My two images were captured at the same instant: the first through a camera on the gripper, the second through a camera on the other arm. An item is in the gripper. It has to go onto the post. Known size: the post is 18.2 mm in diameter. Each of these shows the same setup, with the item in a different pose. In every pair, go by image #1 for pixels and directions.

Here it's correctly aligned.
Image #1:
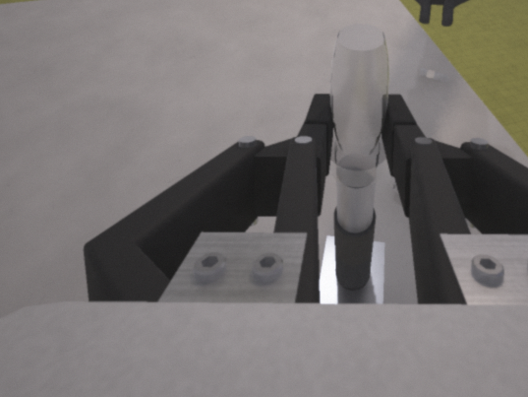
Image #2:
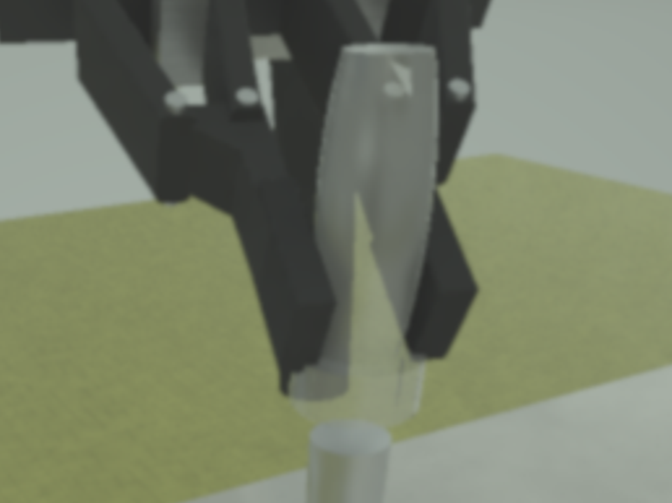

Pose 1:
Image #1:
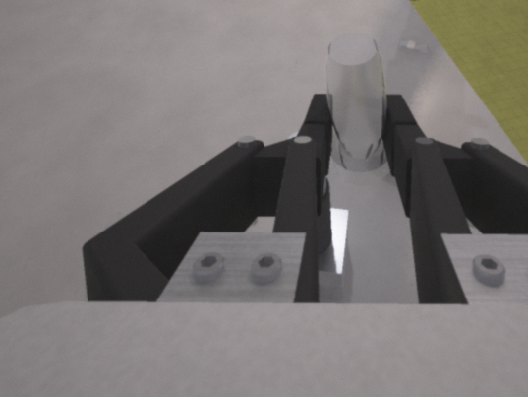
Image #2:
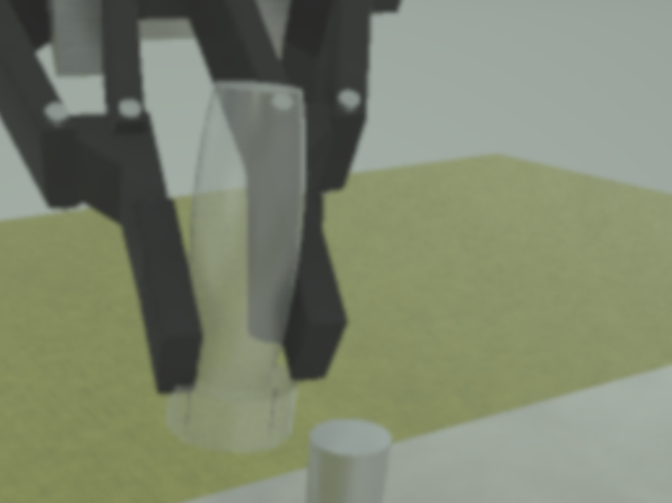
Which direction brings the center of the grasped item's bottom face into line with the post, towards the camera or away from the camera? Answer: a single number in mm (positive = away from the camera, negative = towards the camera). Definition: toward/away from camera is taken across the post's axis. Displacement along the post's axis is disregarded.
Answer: +8
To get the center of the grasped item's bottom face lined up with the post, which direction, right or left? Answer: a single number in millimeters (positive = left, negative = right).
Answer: +26
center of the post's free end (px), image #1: (303, 146)

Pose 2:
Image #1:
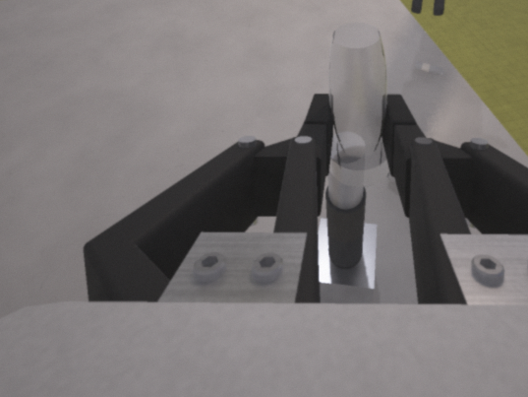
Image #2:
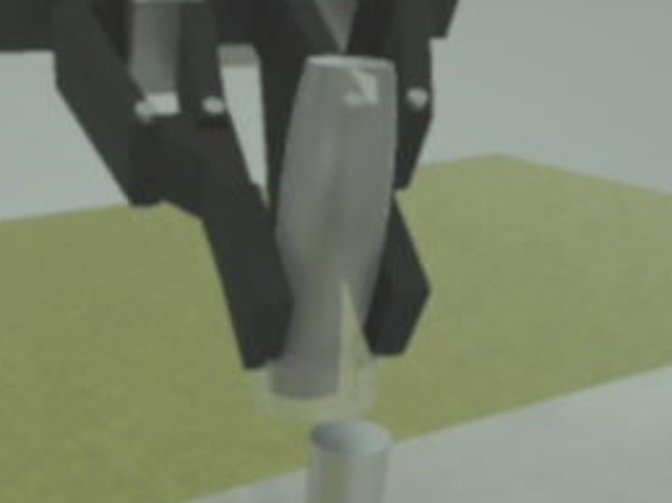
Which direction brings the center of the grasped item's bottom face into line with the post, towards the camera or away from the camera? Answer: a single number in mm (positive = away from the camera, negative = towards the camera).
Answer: +11
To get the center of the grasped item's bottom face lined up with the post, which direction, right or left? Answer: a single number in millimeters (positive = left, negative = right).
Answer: +6
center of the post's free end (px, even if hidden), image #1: (346, 146)
